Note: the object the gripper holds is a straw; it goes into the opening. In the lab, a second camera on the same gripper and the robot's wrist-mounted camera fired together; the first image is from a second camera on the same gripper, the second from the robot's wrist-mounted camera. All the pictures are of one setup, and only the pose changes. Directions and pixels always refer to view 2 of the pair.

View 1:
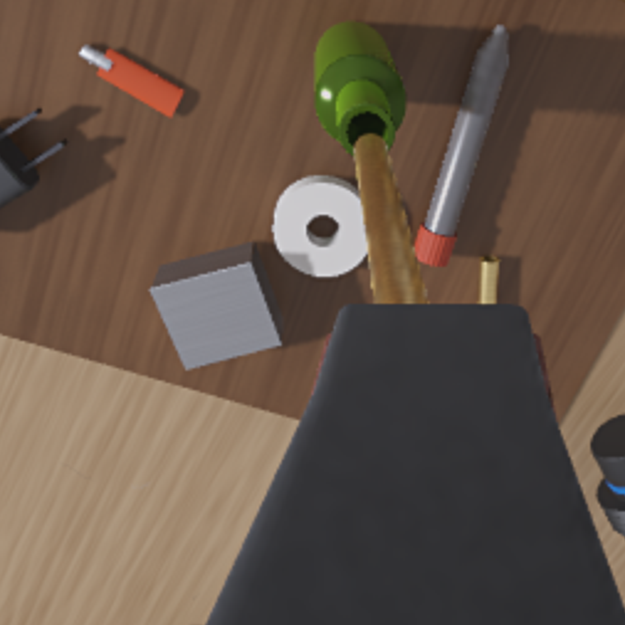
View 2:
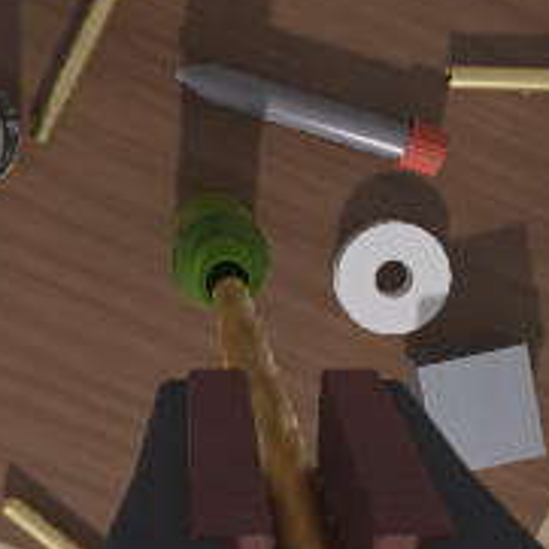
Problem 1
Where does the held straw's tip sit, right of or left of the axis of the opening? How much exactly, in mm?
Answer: 0 mm
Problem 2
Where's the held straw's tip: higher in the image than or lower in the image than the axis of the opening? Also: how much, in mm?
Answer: 0 mm
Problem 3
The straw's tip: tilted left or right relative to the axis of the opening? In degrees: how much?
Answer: 0°
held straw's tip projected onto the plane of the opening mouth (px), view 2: [227, 282]

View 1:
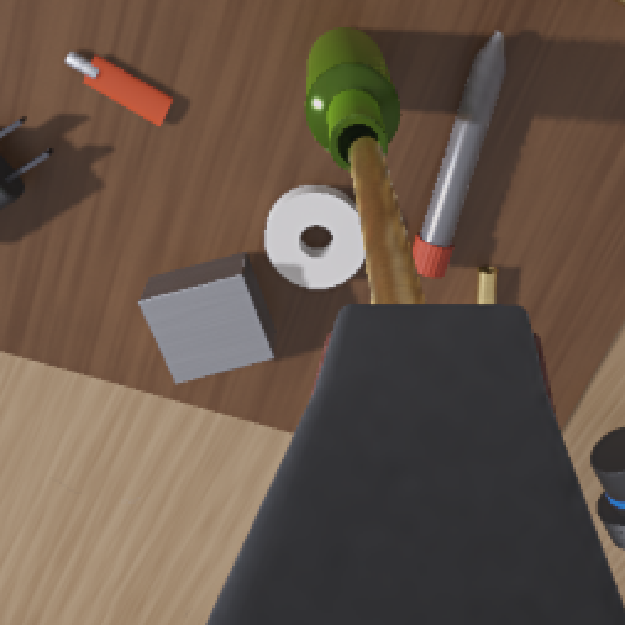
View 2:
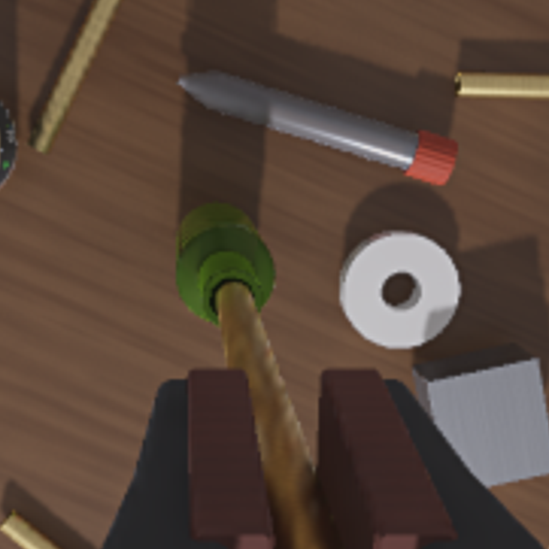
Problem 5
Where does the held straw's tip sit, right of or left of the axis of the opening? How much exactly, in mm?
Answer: 0 mm
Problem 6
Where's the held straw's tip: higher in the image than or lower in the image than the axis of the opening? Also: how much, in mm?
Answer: higher, 1 mm
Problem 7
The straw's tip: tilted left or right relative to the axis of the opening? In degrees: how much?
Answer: 0°
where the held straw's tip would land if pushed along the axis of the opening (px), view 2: [232, 293]

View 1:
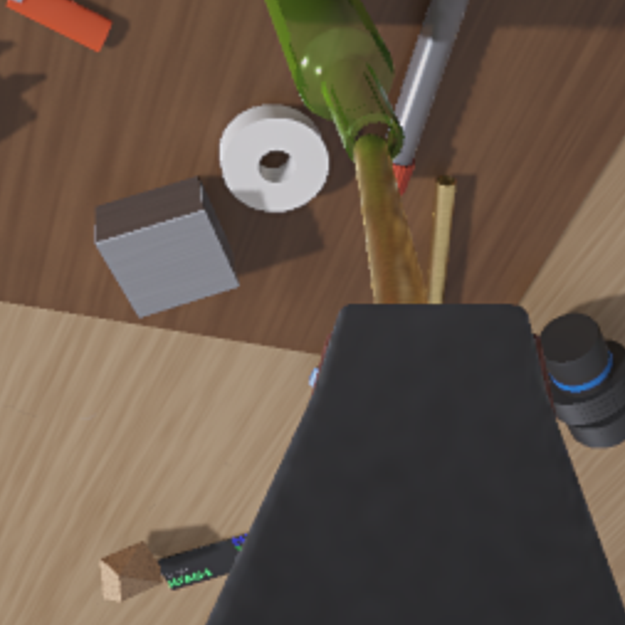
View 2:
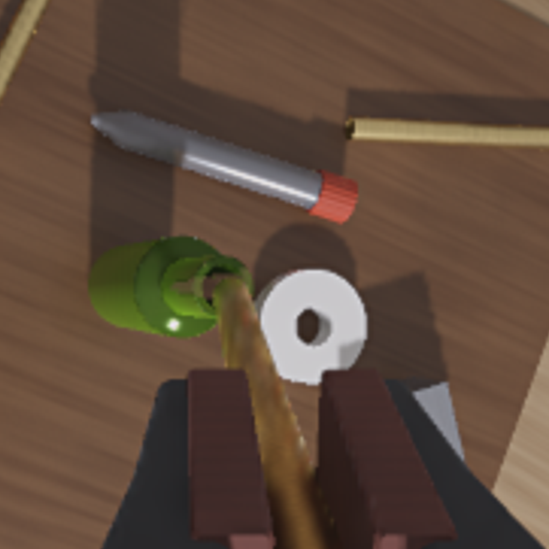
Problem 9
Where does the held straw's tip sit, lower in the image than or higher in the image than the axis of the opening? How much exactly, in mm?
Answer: lower, 2 mm
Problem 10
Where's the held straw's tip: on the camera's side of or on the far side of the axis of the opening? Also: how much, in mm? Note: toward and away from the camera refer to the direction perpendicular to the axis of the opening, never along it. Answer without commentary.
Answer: far side, 1 mm
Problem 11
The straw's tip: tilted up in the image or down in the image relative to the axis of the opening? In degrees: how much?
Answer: up, 10°
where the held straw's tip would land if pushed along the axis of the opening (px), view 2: [226, 295]

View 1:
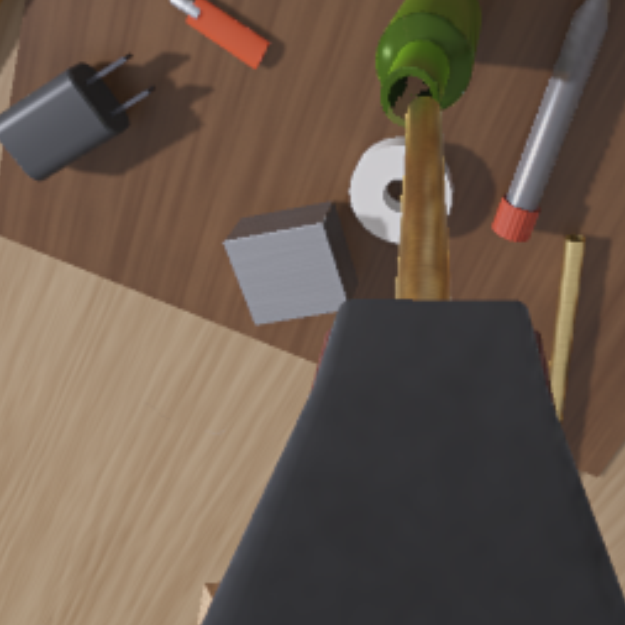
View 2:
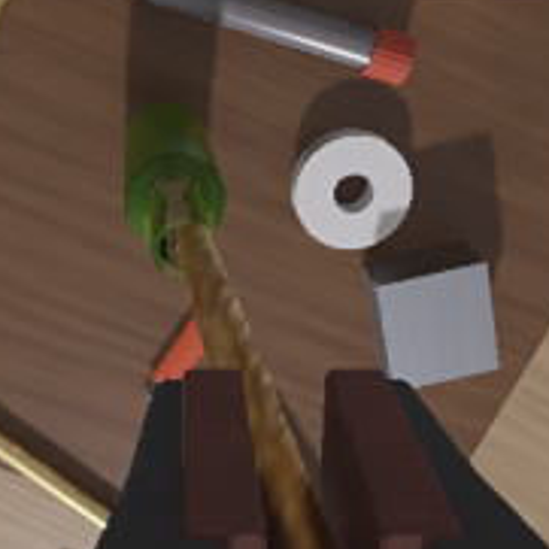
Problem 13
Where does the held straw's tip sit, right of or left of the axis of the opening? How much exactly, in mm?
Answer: right, 3 mm
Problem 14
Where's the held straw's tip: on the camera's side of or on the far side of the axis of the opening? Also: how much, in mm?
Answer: camera's side, 4 mm
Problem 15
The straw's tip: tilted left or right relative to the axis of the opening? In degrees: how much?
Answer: left, 2°
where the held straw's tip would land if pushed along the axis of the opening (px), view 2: [191, 231]
